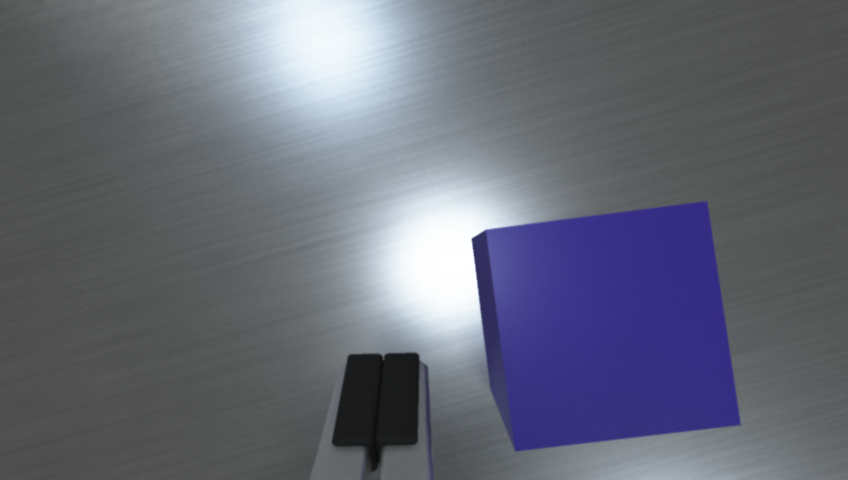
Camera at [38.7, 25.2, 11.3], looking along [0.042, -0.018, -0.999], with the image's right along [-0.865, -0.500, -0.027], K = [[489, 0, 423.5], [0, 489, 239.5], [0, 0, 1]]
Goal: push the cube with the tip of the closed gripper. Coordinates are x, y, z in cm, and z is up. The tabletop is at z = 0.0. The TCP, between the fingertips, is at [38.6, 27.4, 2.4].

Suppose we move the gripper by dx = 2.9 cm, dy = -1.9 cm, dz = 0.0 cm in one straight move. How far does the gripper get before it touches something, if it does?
All the way

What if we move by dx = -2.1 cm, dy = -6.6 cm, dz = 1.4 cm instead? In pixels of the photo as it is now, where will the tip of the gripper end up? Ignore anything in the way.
[711, 80]

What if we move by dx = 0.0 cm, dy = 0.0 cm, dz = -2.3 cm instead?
[396, 344]

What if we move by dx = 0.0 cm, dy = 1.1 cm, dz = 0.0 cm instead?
[353, 422]

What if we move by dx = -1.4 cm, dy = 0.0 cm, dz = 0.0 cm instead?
[451, 407]

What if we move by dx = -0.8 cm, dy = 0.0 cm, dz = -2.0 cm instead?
[424, 365]

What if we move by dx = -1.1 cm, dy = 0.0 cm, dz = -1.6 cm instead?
[437, 377]
